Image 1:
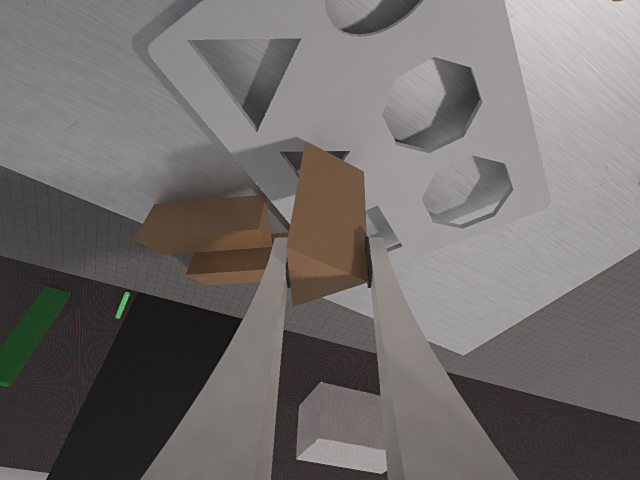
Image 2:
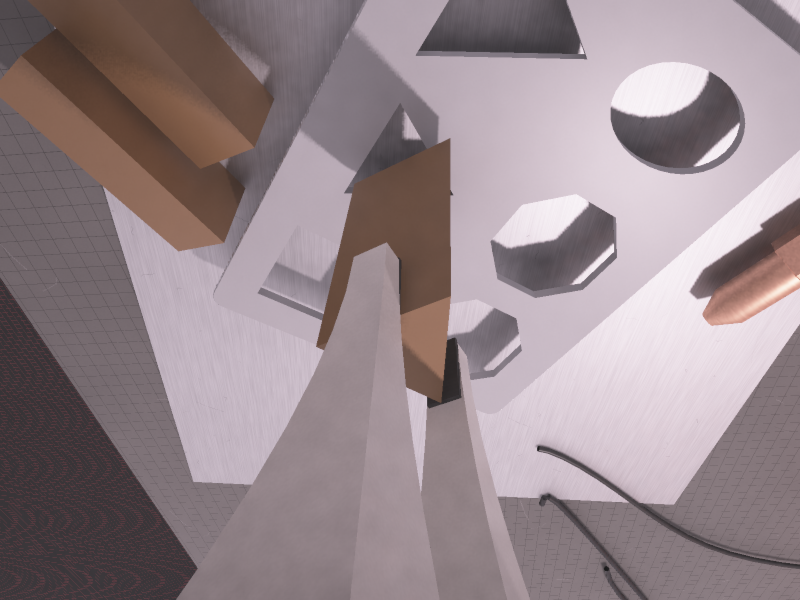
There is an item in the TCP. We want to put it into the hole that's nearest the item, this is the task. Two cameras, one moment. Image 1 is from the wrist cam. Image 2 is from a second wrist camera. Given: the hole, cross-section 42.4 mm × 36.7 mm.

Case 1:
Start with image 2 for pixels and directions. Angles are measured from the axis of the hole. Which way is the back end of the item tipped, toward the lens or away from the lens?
Toward the lens
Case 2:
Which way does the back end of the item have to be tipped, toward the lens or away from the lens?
Away from the lens
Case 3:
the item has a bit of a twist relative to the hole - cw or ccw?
cw
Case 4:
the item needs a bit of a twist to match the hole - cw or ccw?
ccw
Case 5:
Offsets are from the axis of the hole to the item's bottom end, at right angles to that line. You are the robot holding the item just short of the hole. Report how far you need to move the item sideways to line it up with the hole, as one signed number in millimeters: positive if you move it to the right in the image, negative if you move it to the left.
-6.2 mm
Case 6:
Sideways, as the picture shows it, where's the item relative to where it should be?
Too far right
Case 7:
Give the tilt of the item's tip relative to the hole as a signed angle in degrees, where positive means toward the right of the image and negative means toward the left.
+3°
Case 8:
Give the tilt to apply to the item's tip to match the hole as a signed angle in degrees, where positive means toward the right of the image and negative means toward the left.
-3°
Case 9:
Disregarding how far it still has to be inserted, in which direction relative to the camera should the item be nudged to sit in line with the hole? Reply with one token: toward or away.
toward
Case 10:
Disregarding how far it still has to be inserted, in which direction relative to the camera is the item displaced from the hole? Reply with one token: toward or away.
away
